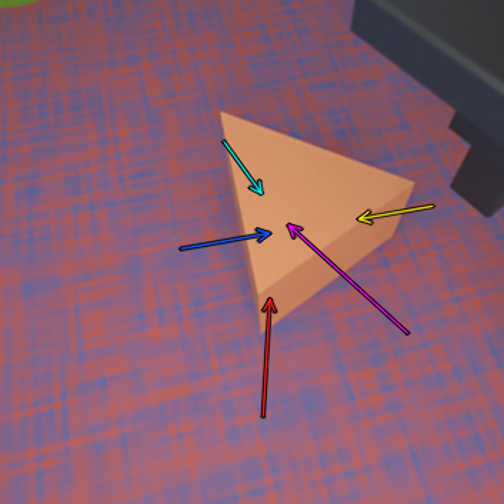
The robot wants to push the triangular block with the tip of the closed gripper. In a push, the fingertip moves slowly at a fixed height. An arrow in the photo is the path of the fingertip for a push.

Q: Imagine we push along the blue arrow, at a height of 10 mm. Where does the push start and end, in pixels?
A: From [180, 248] to [269, 233]

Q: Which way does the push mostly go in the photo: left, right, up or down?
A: right

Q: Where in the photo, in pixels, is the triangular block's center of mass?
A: [295, 218]

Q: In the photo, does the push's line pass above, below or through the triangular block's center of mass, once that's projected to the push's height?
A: Through it

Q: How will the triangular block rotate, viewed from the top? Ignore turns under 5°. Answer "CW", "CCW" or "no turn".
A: no turn
